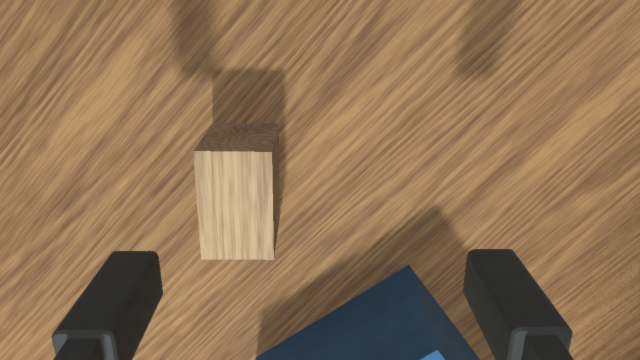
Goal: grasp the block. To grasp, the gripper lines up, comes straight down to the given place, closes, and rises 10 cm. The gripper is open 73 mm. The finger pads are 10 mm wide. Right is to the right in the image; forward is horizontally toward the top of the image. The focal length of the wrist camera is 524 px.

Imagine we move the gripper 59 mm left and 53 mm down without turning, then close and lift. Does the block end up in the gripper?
No
